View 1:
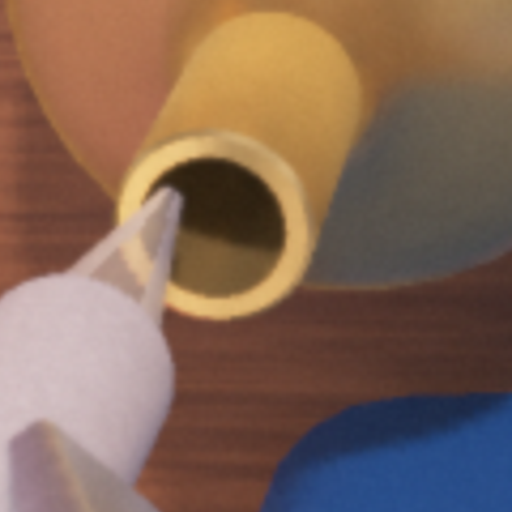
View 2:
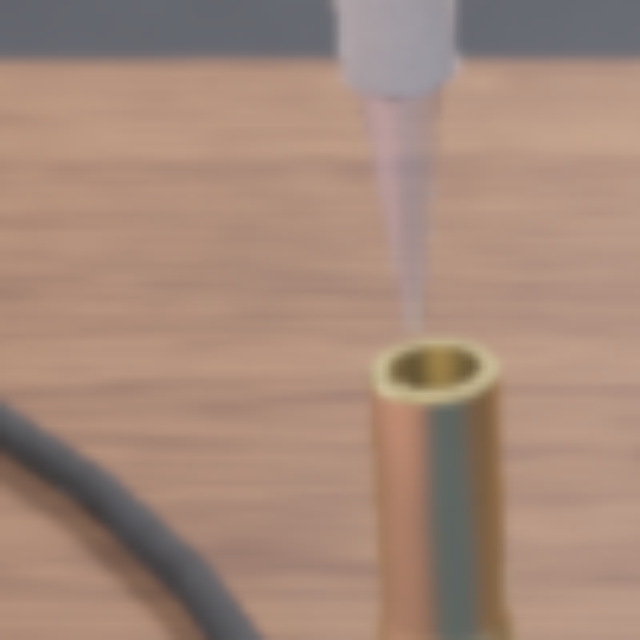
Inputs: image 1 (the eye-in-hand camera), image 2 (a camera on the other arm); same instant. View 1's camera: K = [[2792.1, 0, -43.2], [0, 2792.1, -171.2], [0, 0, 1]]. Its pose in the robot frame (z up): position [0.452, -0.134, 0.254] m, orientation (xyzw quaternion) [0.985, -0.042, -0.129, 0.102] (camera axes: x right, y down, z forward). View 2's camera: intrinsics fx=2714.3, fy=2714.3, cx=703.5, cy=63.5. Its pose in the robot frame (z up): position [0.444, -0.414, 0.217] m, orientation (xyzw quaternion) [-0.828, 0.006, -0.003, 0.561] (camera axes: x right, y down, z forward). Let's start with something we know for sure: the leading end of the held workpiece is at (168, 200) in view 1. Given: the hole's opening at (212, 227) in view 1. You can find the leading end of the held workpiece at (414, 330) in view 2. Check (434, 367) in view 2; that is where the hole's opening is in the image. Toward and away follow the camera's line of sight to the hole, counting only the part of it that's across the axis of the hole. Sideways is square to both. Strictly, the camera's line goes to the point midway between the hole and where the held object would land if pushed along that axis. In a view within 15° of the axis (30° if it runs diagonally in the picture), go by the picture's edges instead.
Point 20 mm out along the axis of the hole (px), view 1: (151, 359)
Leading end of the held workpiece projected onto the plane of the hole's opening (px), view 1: (175, 186)
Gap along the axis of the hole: 2 mm
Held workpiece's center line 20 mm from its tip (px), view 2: (403, 132)
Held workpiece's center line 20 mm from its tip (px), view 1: (96, 328)
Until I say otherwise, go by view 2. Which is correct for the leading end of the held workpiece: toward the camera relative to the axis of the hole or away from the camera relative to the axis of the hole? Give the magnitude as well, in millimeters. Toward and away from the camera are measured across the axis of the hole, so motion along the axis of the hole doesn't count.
3 mm away
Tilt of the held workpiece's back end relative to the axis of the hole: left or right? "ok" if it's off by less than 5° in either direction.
ok
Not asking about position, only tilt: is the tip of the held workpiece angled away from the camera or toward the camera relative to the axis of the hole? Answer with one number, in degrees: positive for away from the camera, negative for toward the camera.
0
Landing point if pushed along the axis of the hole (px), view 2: (415, 354)
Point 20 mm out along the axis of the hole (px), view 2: (425, 169)
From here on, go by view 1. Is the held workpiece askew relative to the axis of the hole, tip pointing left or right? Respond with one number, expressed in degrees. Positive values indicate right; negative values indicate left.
1
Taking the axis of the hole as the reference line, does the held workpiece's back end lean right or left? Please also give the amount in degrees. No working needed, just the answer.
1° left
